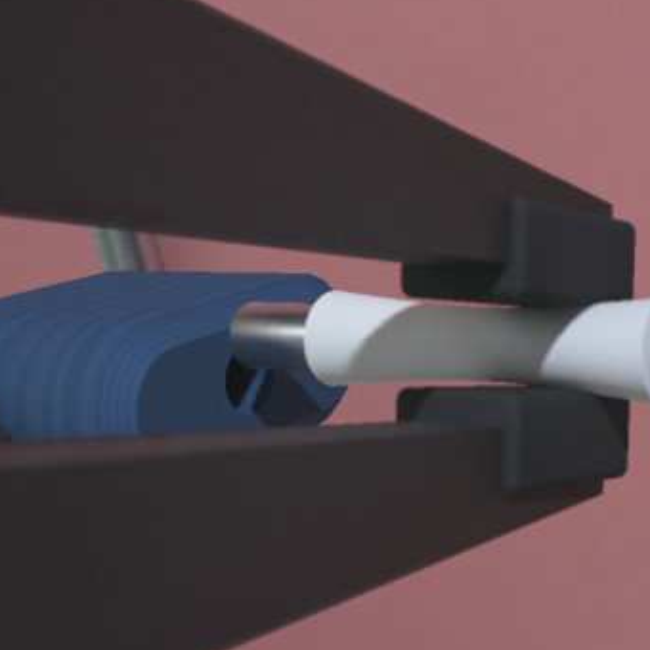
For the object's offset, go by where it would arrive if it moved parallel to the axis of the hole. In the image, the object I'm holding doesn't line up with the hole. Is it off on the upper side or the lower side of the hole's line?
upper

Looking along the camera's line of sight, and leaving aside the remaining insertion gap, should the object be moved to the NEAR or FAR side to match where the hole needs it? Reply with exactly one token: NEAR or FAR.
FAR

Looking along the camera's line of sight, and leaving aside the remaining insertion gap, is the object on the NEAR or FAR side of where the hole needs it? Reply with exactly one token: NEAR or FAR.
NEAR

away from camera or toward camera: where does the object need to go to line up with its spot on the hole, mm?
away from camera, 4 mm
